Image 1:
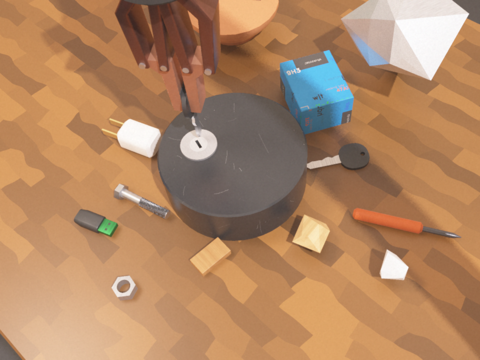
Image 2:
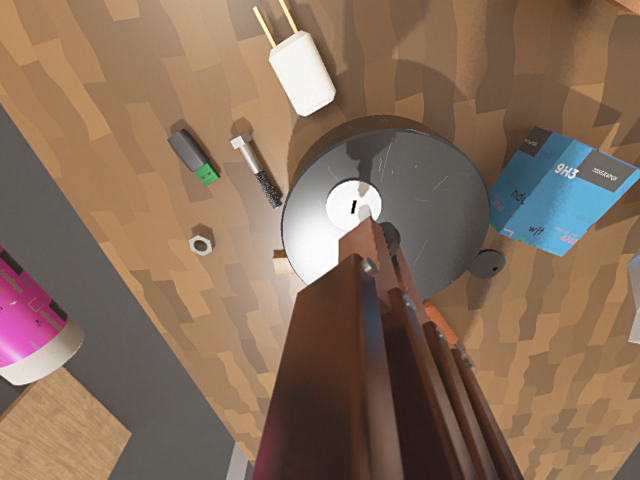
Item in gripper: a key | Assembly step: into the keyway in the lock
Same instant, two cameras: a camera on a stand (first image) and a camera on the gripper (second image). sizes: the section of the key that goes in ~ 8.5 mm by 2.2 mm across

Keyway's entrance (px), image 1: (198, 144)
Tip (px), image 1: (199, 135)
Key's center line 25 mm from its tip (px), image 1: (193, 115)
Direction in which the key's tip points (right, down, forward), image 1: [0.11, 0.55, 0.83]
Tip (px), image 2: (361, 207)
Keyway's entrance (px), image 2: (353, 207)
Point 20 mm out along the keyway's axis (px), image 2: (356, 224)
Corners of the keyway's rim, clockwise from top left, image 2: (352, 199), (357, 200), (354, 214), (350, 213)
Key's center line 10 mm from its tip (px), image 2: (363, 215)
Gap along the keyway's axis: 6 mm
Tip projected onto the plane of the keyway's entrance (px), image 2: (360, 203)
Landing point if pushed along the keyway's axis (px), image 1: (200, 139)
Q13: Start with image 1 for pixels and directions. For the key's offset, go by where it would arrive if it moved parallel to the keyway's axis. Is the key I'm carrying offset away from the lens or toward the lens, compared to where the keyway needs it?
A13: It's offset away from the lens.
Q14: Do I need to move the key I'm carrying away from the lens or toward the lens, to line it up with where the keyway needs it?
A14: I need to move it toward the lens.
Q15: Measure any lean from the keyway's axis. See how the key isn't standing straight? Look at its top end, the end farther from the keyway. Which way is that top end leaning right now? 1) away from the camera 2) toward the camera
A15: 1
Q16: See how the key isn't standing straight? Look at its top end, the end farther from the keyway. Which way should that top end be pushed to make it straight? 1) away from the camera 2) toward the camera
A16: 2
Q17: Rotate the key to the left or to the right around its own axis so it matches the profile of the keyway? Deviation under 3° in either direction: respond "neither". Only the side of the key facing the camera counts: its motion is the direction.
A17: Right
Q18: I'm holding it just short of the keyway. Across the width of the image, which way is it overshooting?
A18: To the right.
